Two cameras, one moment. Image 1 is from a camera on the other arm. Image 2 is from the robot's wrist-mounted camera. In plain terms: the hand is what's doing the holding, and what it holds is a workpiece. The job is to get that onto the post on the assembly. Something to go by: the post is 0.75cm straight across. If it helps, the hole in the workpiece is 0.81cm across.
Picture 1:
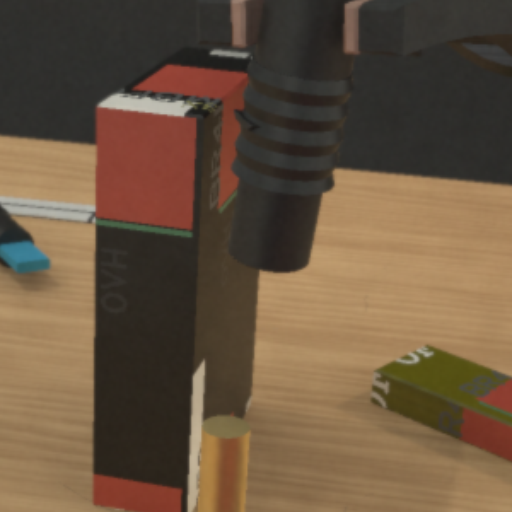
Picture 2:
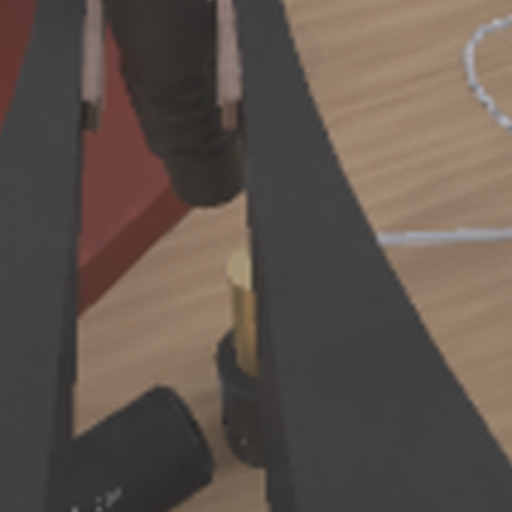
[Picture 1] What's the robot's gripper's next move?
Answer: Tilt the workpiece's tail end 6 degrees left and 3 degrees away from the camera, pivoting on its lower end. Move the workpiece 4.8 mm left. Then guide it straight on.
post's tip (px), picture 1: (225, 426)
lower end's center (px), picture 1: (268, 255)
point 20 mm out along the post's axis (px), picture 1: (232, 308)
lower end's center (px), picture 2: (210, 174)
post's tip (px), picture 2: (249, 268)
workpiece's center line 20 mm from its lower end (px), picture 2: (183, 88)
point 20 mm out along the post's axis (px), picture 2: (243, 197)
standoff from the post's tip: 28.8 mm
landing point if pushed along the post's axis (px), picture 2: (222, 278)
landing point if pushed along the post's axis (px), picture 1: (256, 429)

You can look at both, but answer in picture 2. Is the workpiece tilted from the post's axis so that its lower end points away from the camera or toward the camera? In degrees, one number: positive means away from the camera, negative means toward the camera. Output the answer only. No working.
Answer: 0
